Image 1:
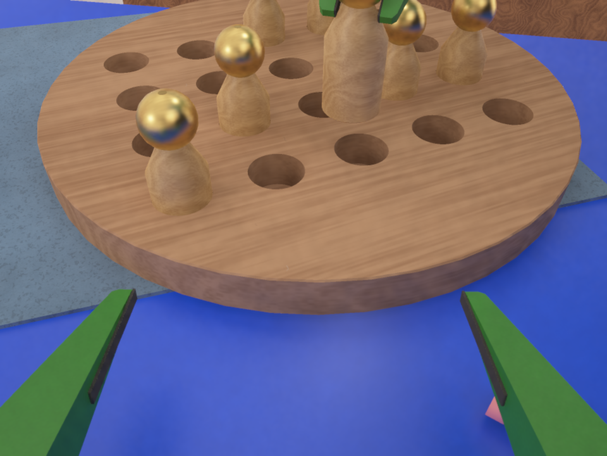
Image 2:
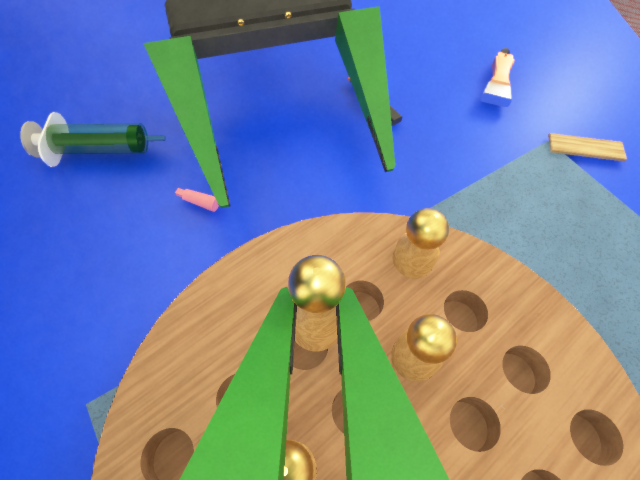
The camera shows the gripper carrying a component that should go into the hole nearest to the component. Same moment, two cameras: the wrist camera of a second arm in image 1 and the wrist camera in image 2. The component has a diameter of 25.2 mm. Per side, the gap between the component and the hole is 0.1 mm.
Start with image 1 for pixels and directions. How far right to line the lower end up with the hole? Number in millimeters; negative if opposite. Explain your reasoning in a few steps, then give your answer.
Lower end at (350, 107), hole at (361, 148)
Gap along the axis ≈ 23.0 mm
Pushed straight in, it lands at (347, 151)
Its miss has a component of 13.7 px left
Scale that way ≈ 2.17 px/mm
Offset = 13.7 / 2.17 = 6.3 mm
Answer: +6.3
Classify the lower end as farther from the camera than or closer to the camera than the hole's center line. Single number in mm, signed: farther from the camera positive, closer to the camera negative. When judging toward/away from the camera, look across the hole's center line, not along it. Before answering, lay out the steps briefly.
Image 1: lower end at (350, 107), hole at (361, 148)
Image 2: lower end at (315, 326), hole at (305, 346)
Let g be the gap along the axis, d the offset away from image 1's camera, and s the offset to the right in image 1
s ≈ -6.3 mm
In image 1 it looks 17.1 mm out along the axis: 0.82 g + 0.58 d + 0.01 s = 17.1
In image 2 it looks 9.0 mm out along the axis: 0.26 g - 0.96 d - 0.05 s = 9.0
Solving: g = 22.9 mm, d = -2.8 mm
Answer: -2.8
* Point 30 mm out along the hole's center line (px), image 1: (367, 90)
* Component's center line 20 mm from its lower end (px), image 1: (354, 64)
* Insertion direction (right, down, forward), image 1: [-0.01, 0.72, 0.70]
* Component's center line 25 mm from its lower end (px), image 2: (316, 309)
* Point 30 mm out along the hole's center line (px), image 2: (303, 329)
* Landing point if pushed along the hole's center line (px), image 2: (315, 339)
